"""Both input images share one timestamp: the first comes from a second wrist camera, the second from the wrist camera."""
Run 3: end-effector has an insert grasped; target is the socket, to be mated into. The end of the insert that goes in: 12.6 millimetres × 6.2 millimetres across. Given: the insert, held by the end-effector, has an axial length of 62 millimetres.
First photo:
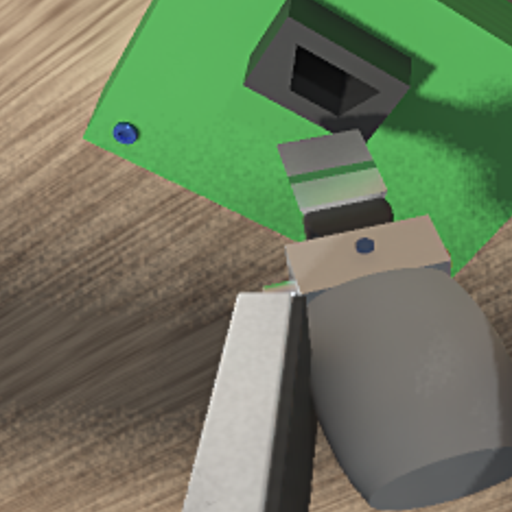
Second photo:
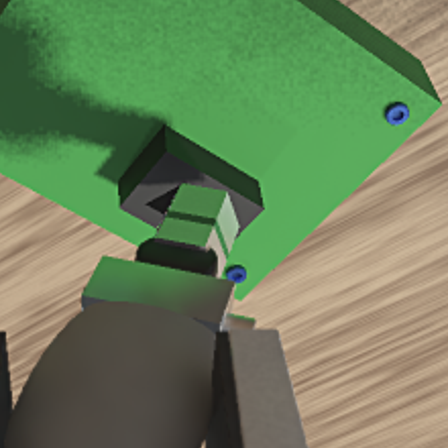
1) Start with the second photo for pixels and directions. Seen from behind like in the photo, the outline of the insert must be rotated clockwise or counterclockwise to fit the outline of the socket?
clockwise

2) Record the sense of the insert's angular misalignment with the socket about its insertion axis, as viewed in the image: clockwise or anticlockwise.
anticlockwise

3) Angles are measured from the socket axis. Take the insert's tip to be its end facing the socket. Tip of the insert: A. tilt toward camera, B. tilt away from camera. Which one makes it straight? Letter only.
A

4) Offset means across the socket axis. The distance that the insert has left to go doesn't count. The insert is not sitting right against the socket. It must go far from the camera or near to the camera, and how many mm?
Far from the camera, by 6.6 mm.

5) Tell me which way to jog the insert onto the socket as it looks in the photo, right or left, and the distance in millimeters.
Left, 2.1 millimeters

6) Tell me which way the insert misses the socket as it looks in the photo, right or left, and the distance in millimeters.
Right, 2.1 millimeters

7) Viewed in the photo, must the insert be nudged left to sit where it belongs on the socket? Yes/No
Yes

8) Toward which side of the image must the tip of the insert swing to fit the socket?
Left
